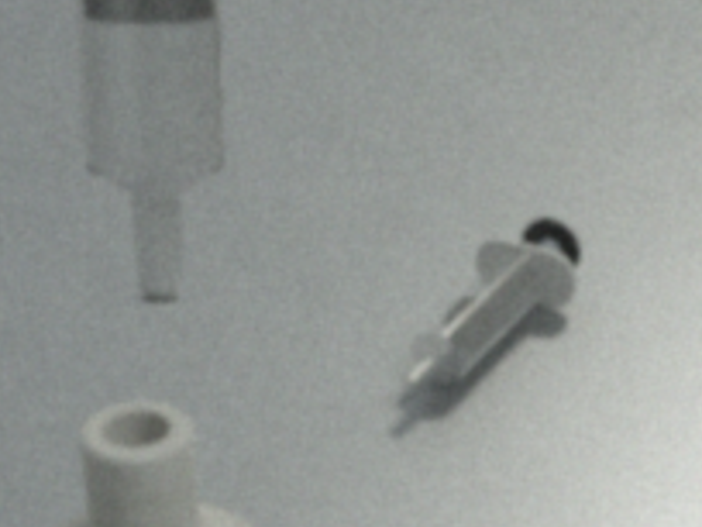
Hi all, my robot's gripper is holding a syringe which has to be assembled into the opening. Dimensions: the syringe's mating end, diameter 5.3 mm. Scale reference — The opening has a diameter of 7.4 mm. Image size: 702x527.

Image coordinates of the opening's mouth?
[136, 429]

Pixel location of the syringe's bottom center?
[159, 298]

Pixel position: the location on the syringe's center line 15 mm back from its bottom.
[154, 158]

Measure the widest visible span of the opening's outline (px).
71 px

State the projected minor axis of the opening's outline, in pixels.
37 px

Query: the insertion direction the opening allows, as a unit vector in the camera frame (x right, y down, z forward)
[-0.05, 0.83, 0.55]

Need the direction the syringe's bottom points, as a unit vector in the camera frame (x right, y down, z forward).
[-0.03, 0.95, 0.31]

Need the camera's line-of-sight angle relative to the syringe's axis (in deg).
75.9°

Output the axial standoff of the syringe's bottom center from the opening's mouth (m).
0.0124 m

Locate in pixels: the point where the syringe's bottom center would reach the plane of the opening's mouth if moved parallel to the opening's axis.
[167, 396]

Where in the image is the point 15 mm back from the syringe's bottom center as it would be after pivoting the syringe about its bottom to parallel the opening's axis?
[149, 171]

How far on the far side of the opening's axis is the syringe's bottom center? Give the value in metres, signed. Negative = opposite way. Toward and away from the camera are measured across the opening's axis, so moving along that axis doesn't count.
0.0060

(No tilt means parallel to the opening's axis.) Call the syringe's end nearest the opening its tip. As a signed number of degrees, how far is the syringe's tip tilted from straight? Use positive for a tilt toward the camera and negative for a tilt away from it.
+15.3°

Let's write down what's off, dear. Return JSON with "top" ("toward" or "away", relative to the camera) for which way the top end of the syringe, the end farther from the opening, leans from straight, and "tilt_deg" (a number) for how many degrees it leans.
{"top": "away", "tilt_deg": 15.3}
